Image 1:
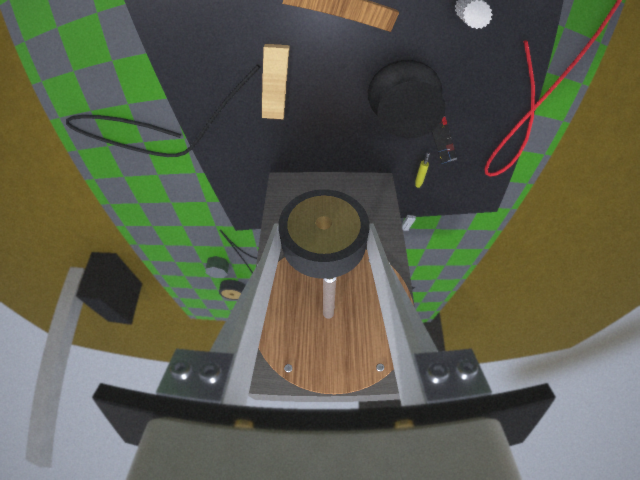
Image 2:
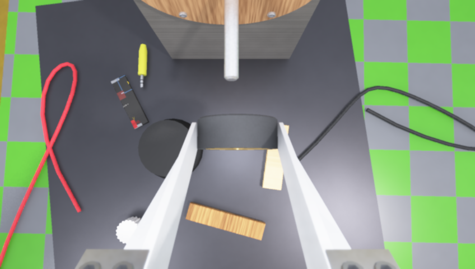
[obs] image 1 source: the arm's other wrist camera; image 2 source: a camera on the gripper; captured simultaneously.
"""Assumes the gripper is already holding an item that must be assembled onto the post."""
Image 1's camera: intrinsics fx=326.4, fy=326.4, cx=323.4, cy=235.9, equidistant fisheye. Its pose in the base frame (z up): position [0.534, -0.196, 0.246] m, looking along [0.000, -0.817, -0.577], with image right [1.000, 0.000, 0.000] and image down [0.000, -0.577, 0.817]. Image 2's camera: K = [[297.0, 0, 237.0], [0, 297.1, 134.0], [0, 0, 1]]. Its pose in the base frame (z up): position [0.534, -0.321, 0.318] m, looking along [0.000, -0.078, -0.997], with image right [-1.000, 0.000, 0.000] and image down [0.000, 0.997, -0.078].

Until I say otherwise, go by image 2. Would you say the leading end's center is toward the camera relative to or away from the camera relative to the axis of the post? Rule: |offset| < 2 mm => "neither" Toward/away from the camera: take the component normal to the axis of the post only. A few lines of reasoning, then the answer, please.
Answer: Image 2: leading end at [237, 119], post at [231, 79]
Image 1: leading end at [323, 242], post at [329, 275]
Let g be the gap along the axis, d the offset away from image 2's camera, and s the offset to the right in image 2
s ≈ 3.5 mm
In image 2 it looks 22.7 mm out along the axis: 0.97 g + 0.26 d = 22.7
In image 1 it looks 18.2 mm out along the axis: 0.48 g + 0.88 d - 0.02 s = 18.2
Solving: g = 20.9 mm, d = 9.4 mm
Final answer: away

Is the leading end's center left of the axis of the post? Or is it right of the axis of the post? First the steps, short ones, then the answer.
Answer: Leading end at [237, 119], post at [231, 79]
Gap along the axis ≈ 21.0 mm
Pushed straight on, it lands at [237, 84]
Its miss has a component of 6.1 px right
Scale that way ≈ 1.74 px/mm
Offset = 6.1 / 1.74 = 3.5 mm
Final answer: right

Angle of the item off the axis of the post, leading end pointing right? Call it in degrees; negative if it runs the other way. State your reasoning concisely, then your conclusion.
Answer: Leading end at [237, 119]
10 mm back along its center line: [237, 136]
If it were straight, that would be at [237, 136]
The difference has a component of 0.0 px right
At about 1.72 px/mm, that's 0.0 / 1.72 = 0.0 mm
Its rear end leans asin(0.0 / 10) = 0° that way
Final answer: 0
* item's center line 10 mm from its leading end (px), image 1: [323, 231]
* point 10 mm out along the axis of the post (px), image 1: [329, 267]
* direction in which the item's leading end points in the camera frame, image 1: [0.00, 0.58, 0.82]
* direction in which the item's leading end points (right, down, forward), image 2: [0.00, -1.00, 0.08]
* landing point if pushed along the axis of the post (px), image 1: [323, 261]
